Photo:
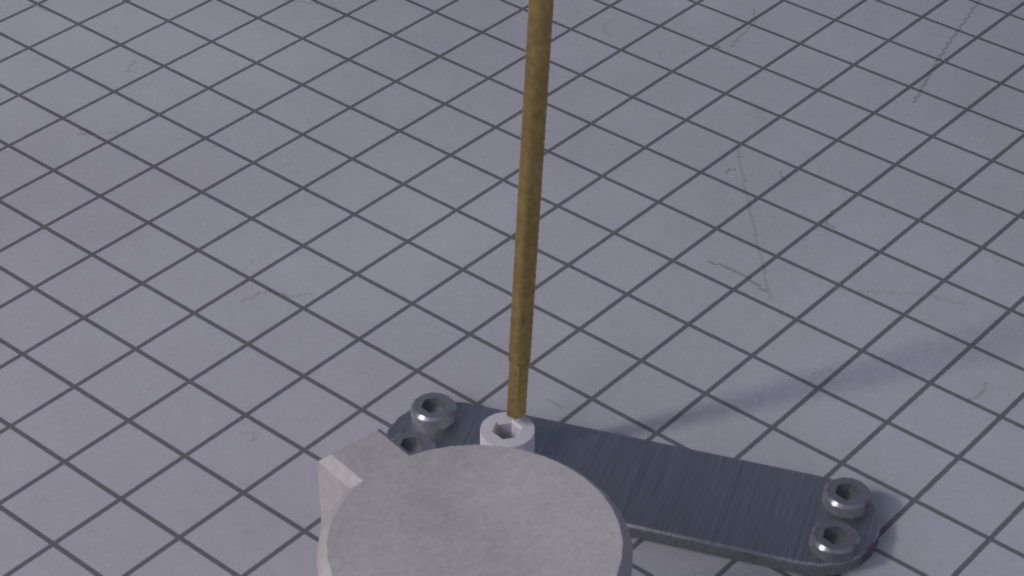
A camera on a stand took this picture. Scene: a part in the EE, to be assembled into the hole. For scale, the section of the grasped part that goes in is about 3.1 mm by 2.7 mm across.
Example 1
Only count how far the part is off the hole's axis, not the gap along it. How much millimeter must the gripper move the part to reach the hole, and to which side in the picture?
1.2 mm to the left

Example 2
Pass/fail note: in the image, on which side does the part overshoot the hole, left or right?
Right

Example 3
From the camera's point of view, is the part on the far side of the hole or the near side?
The far side

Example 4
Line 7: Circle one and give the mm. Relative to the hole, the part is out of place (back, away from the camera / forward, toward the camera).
Back, away from the camera, 1.9 mm

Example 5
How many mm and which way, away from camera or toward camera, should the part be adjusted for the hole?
1.9 mm toward the camera.

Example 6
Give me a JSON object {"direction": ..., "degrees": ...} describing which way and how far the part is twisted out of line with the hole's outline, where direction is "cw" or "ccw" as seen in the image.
{"direction": "ccw", "degrees": 17}

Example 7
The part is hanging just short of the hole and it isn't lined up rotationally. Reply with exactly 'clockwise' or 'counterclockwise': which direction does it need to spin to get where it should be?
clockwise

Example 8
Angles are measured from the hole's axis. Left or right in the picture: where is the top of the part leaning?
Right

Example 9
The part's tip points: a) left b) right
a

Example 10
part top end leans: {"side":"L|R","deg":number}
{"side":"R","deg":2}
